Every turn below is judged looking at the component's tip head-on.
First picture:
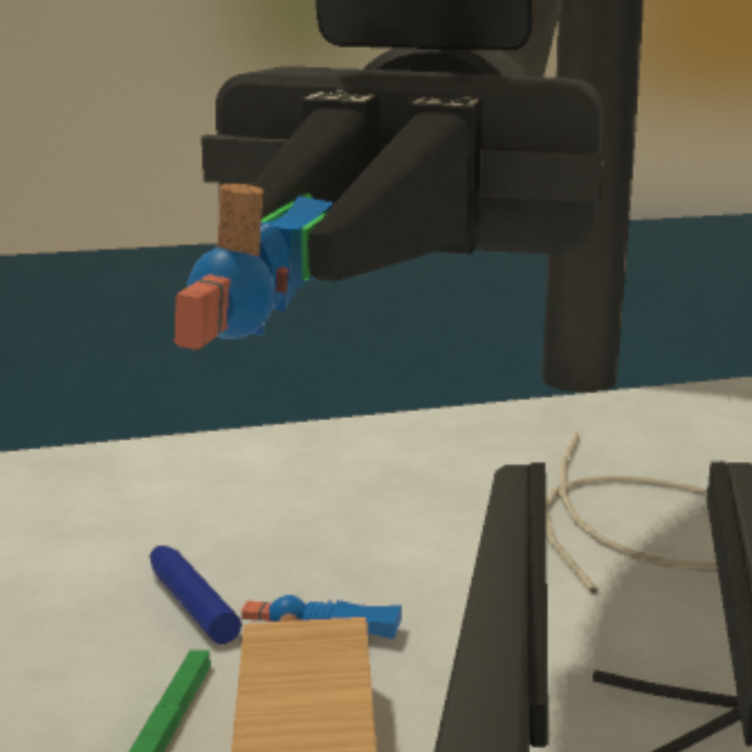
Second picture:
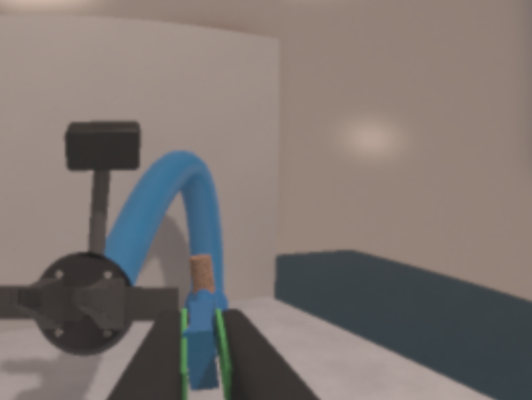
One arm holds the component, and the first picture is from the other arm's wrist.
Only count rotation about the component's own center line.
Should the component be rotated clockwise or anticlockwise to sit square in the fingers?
Anticlockwise
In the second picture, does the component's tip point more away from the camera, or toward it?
Away
